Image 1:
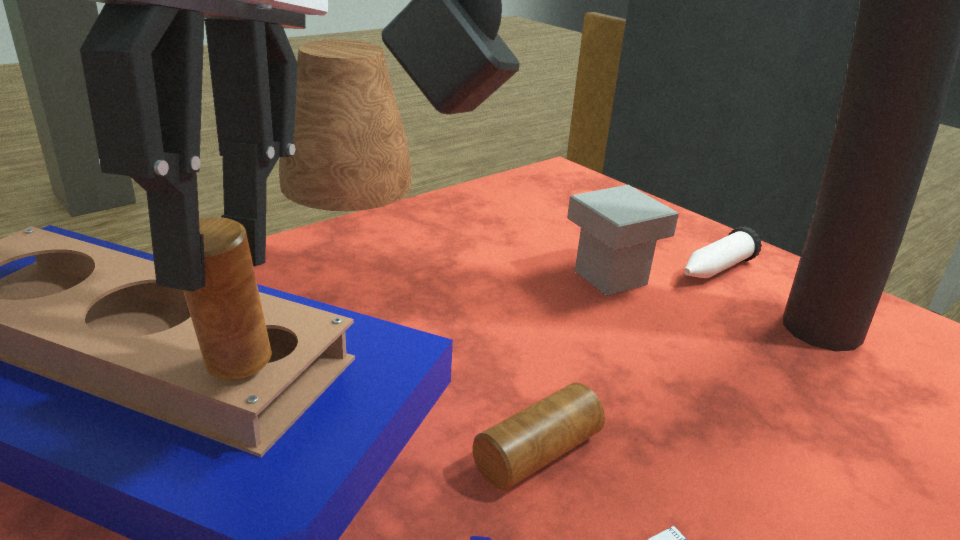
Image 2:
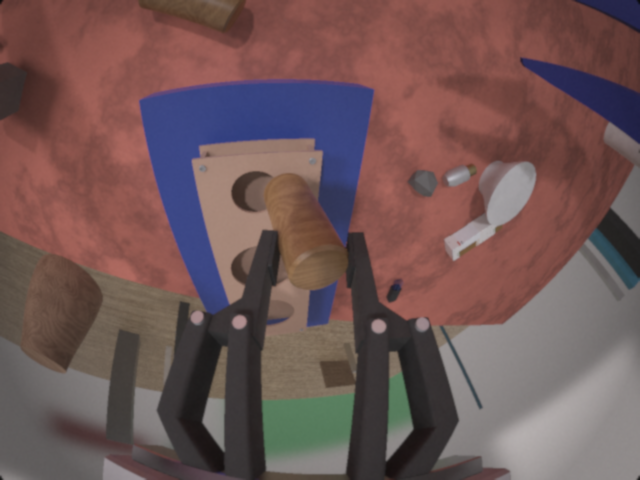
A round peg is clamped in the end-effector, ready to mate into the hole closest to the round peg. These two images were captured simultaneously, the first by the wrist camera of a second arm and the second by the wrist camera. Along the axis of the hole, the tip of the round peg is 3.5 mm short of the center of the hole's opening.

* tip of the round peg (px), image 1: [239, 359]
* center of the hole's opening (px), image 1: [263, 343]
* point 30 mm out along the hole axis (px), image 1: [256, 285]
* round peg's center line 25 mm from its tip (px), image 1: [227, 313]
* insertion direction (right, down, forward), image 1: [-0.06, 0.87, 0.49]
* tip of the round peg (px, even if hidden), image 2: [285, 192]
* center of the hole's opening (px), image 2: [255, 193]
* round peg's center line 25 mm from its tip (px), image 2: [296, 217]
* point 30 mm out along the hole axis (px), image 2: [256, 224]
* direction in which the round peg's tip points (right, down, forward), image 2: [-0.33, -0.65, 0.68]
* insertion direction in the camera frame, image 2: [-0.22, -0.66, 0.72]
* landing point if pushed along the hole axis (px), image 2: [285, 189]
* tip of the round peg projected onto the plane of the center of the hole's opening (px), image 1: [240, 366]

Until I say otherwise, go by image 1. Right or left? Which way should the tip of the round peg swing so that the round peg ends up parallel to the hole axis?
left

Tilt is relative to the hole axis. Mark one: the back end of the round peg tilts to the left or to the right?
left

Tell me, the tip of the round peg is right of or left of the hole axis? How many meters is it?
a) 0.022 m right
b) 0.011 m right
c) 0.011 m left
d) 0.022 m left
c
